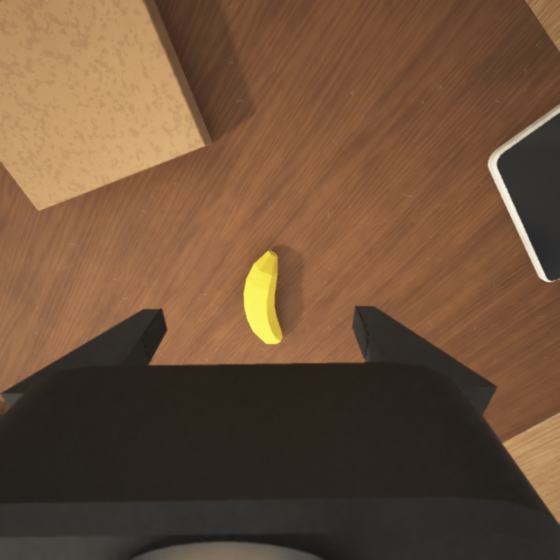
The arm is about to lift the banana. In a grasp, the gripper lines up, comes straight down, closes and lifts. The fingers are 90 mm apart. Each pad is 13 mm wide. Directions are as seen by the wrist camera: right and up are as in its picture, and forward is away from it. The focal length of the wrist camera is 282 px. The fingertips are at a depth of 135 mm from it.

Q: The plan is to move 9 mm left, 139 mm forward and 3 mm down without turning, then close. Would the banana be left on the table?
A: No

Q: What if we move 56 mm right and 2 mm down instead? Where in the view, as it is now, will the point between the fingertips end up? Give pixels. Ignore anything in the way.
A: [376, 321]

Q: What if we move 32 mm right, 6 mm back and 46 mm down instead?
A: [328, 419]
